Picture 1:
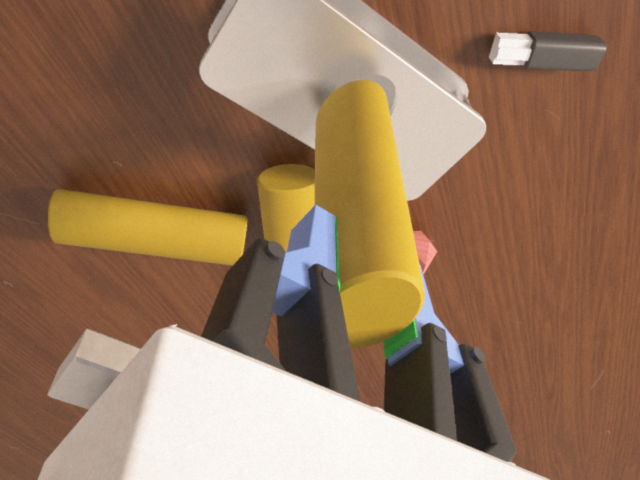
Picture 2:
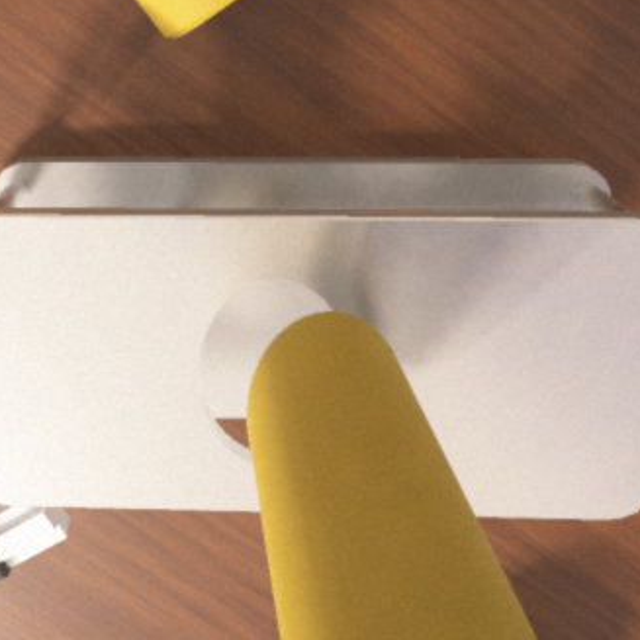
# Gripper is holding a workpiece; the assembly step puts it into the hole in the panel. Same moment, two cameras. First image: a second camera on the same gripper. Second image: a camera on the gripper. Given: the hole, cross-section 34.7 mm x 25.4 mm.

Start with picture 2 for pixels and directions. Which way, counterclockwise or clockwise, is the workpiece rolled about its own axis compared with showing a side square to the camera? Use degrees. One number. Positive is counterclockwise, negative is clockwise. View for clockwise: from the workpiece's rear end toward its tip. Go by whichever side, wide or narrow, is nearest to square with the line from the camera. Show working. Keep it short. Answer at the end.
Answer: Across its tip, its midline runs from [254, 408] to [396, 408]
Square to the camera, that would run from [257, 428] to [393, 388]
So it's rolled about 18° clockwise
So: -18

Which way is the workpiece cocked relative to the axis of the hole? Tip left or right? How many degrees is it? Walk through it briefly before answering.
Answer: Tip at [325, 408]
30 mm back along its center line: [360, 522]
If it were straight, that would be at [350, 522]
The difference has a component of 10.7 px right
At about 7.83 px/mm, that's 10.7 / 7.83 = 1.4 mm
Its rear end leans asin(1.4 / 30) = 3° that way, so its tip points left
So: 3 degrees left

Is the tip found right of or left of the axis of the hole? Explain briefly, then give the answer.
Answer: Tip at [325, 408], hole at [274, 375]
Gap along the axis ≈ 11.1 mm
Pushed straight in, it lands at [317, 376]
Its miss has a component of 42.9 px right
Scale that way ≈ 6.01 px/mm
Offset = 42.9 / 6.01 = 7.1 mm
So: right

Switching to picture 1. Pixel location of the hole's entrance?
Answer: [361, 109]

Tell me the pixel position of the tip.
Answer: [350, 114]

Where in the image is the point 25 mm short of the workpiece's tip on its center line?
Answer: [353, 148]

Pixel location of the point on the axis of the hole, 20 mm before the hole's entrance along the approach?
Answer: [366, 135]

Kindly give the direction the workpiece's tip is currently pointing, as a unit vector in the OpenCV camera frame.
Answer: [0.00, -0.67, 0.74]

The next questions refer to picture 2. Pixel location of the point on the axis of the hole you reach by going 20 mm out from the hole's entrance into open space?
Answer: [282, 436]

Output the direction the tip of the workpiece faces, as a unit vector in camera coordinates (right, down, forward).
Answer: [0.01, -0.27, 0.96]

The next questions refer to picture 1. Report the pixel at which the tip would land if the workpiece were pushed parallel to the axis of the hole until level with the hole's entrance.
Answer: [348, 100]

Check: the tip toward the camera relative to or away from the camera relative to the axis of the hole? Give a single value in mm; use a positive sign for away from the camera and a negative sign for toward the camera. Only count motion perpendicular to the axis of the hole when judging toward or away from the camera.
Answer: -5.4

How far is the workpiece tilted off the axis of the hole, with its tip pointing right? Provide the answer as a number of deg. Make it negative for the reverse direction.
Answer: 2
